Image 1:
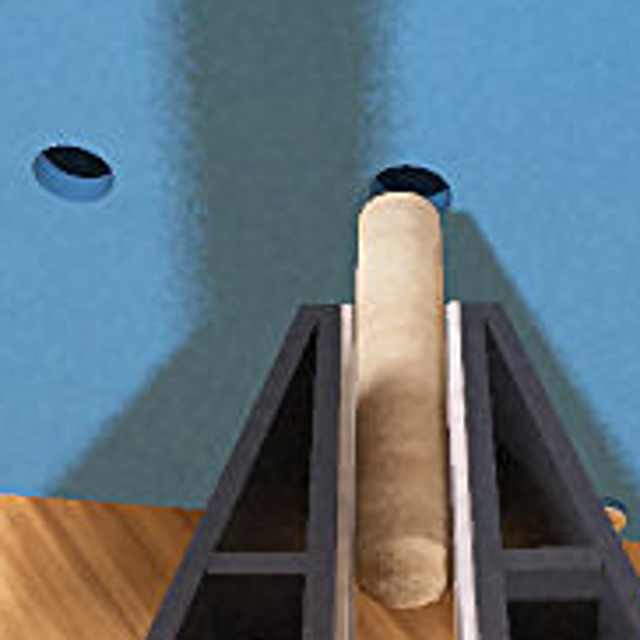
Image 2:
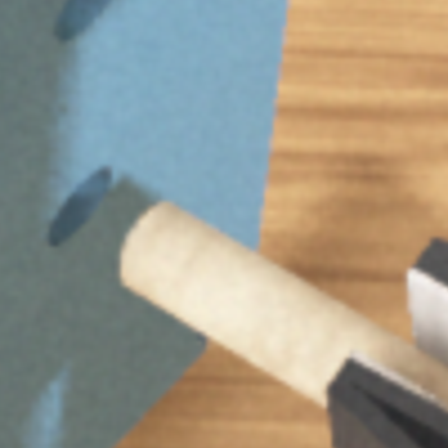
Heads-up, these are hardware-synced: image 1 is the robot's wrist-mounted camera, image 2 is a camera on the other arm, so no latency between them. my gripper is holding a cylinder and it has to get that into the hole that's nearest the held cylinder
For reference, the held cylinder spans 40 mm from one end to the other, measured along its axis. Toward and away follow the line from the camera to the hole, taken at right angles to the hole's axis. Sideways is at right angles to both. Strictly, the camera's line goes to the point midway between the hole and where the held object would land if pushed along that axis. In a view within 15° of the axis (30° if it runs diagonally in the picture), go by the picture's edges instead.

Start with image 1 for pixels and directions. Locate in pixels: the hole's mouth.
(410, 194)

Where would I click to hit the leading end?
(399, 220)

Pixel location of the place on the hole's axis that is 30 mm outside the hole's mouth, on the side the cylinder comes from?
(372, 479)

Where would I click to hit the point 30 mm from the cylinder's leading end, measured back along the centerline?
(403, 475)

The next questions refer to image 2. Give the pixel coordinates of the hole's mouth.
(80, 206)

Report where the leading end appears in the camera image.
(142, 240)

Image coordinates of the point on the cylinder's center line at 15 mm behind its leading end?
(302, 336)

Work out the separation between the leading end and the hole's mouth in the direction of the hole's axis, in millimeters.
6.7 mm

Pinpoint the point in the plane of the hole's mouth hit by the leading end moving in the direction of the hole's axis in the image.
(79, 183)

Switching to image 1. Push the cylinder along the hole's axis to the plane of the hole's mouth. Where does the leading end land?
(407, 163)

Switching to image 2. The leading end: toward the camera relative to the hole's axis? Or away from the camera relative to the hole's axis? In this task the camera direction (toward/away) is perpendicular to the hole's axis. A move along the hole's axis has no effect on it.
toward

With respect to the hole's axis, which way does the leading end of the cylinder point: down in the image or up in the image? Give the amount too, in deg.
down, 10°

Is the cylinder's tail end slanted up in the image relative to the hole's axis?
yes

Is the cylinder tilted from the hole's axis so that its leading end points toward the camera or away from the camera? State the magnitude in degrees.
away, 8°

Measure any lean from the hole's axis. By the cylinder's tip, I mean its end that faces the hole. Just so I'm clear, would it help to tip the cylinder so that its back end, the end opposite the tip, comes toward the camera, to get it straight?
No

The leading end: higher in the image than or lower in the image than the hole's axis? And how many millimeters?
higher, 1.2 mm

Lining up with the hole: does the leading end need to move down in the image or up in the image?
down
